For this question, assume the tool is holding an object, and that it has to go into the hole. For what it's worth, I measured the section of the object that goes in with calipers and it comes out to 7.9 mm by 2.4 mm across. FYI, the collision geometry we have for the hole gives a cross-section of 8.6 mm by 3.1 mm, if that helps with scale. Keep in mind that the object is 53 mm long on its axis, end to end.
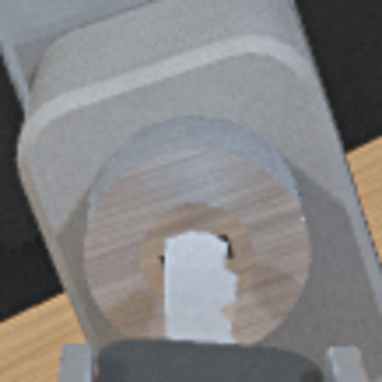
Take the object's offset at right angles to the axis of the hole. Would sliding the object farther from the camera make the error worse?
No

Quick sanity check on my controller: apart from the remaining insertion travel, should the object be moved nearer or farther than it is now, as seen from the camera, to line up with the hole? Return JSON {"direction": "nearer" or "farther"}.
{"direction": "farther"}

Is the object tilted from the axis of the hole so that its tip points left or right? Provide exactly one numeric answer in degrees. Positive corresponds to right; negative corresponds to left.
0

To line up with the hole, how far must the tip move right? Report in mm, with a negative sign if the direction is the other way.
-0.4

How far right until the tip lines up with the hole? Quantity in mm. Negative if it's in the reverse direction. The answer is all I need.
-0.4

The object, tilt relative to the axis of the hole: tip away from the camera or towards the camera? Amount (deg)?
0°

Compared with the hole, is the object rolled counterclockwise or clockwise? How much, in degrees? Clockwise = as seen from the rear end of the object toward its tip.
clockwise, 25°

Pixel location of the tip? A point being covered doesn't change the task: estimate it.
x=199, y=242

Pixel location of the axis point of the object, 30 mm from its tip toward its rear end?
x=206, y=353

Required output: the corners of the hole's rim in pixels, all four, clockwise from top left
x=159, y=256, x=226, y=234, x=234, y=256, x=167, y=278

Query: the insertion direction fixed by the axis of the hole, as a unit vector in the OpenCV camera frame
[0.00, -0.26, 0.97]

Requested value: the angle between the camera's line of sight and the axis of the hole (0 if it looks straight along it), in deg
22°

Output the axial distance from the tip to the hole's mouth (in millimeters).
6.6 mm

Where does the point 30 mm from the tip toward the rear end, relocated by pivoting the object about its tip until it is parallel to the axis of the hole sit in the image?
x=206, y=353

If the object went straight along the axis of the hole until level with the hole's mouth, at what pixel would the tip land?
x=197, y=221

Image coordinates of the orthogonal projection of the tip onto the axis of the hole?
x=198, y=277

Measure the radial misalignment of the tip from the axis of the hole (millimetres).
4.5 mm
